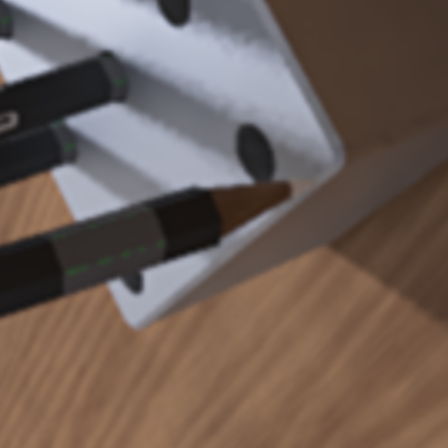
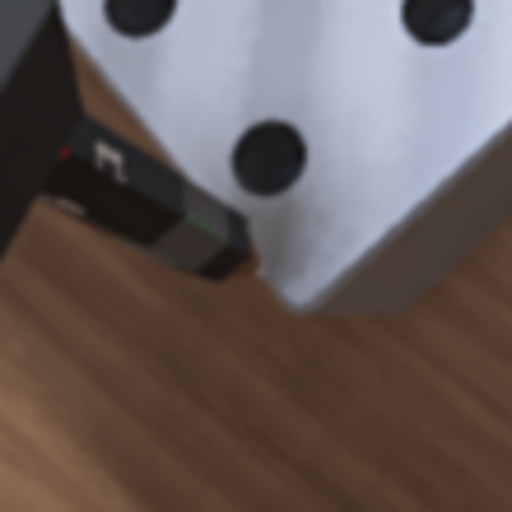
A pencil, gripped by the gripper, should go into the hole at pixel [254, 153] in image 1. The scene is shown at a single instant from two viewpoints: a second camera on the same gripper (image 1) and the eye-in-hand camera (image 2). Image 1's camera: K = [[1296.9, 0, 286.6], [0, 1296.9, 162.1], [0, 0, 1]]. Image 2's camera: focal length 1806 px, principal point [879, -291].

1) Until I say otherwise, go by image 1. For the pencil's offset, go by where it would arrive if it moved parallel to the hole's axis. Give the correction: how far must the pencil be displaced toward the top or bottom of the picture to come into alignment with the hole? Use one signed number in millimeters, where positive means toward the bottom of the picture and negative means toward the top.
-8 mm
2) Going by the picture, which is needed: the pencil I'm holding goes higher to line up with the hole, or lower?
higher
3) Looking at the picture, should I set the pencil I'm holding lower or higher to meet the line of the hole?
higher
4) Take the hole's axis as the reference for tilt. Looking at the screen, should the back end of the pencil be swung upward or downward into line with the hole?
downward
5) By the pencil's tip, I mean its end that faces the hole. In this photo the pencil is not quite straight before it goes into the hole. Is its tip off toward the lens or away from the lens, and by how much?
Toward the lens, 7°
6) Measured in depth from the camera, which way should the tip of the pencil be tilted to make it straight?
Away from the camera
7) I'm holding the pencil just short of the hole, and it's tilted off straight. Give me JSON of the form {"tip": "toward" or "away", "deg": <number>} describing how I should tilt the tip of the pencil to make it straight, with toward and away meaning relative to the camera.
{"tip": "away", "deg": 7}
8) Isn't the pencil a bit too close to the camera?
Yes
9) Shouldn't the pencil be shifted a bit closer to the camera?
No
